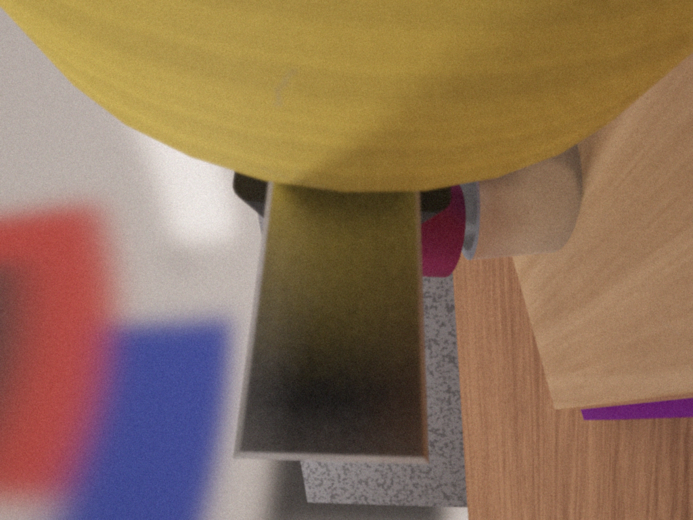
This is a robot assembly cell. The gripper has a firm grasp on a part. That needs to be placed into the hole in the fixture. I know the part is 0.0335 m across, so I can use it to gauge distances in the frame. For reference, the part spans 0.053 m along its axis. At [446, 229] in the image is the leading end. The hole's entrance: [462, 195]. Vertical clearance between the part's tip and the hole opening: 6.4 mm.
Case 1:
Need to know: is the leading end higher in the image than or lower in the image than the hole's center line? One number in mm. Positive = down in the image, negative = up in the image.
11
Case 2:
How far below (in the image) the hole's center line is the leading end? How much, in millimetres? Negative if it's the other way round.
11
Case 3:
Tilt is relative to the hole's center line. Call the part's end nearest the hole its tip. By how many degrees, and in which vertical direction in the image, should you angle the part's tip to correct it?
10° up
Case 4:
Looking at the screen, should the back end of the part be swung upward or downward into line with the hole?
downward
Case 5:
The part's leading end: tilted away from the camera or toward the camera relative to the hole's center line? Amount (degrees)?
Away, 11°
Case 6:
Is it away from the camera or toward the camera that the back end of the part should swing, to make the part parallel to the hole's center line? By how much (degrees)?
Away, 11°
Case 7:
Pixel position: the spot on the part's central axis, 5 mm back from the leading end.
[431, 228]
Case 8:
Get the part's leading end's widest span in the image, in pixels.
98 px
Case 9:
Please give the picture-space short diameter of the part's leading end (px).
33 px
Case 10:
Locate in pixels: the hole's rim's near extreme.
[476, 190]
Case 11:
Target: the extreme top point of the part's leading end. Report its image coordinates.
[450, 180]
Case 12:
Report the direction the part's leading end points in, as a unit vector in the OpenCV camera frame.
[1.00, 0.05, 0.04]
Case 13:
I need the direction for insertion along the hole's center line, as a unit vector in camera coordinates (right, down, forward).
[0.98, -0.09, -0.16]
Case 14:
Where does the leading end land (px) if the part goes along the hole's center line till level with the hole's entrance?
[465, 227]
